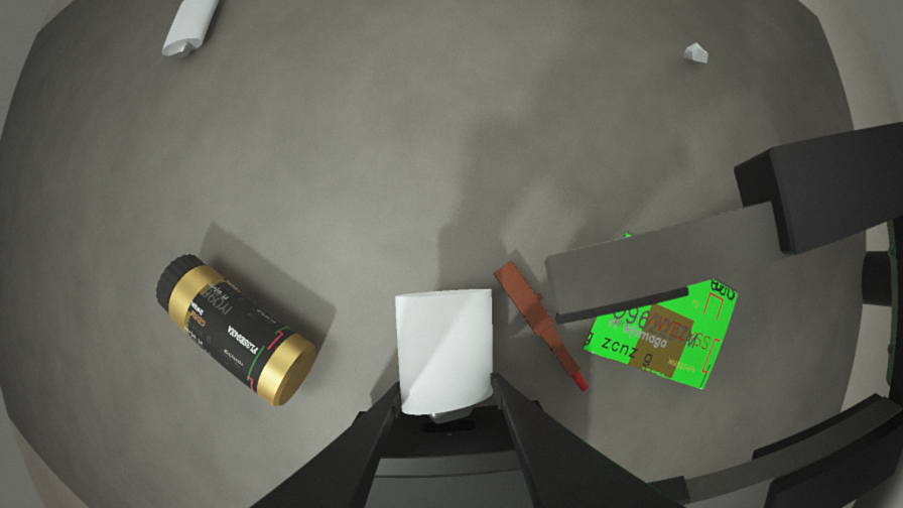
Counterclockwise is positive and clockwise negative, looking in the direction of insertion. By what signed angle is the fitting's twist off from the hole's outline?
+29°
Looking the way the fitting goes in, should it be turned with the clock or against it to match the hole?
With it
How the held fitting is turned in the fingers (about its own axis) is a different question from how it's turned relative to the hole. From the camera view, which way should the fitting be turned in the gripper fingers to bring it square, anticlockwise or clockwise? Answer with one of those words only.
clockwise
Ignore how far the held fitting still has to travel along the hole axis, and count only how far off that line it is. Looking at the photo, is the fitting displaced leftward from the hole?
No
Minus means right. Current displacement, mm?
-0.7 mm
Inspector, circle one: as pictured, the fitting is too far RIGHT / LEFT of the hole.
Right
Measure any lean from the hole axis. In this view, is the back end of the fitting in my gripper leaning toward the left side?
No
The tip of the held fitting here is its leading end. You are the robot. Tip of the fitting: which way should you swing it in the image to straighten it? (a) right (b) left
a
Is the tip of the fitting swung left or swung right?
It's swung left.
